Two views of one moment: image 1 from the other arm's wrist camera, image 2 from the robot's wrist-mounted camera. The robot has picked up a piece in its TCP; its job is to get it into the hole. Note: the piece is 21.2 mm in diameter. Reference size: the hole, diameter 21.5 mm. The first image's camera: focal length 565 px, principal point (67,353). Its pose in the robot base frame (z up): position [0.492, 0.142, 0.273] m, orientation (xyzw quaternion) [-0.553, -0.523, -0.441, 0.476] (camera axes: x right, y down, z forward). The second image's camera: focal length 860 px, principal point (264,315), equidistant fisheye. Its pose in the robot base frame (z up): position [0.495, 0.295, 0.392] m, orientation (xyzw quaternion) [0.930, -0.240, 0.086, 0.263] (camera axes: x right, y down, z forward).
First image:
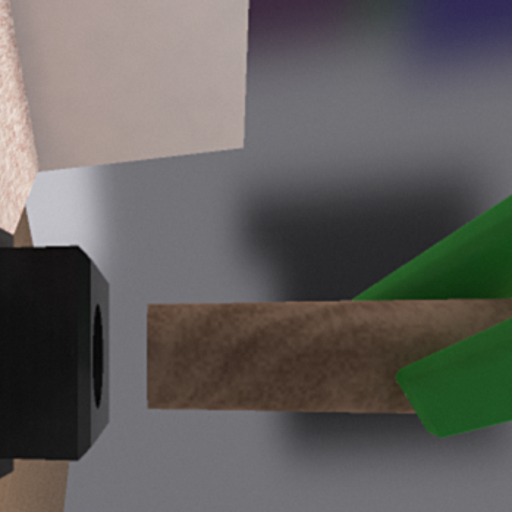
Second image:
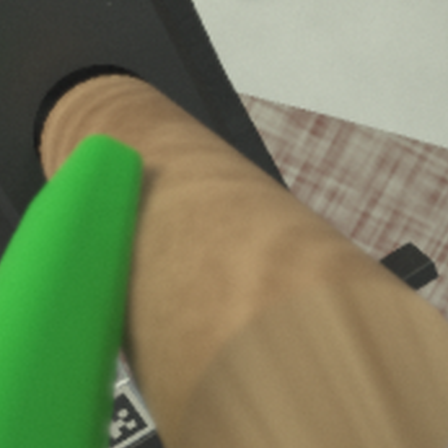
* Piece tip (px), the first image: (147,356)
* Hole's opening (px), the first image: (98,356)
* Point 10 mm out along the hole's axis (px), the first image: (147,356)
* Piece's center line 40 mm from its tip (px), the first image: (359,356)
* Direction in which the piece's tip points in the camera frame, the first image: [-0.99, 0.00, 0.16]
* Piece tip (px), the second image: (112,146)
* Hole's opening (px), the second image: (100,131)
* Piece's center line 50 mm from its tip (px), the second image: (209,271)
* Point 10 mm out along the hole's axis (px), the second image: (112,146)
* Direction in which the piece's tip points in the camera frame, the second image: [-0.34, -0.41, 0.84]
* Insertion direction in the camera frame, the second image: [-0.34, -0.41, 0.84]
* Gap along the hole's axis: 1.00 cm
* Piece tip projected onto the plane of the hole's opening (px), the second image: (100,131)
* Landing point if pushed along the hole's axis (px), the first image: (98,356)
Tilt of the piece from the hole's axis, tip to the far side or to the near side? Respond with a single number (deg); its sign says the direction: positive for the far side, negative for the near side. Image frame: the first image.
0
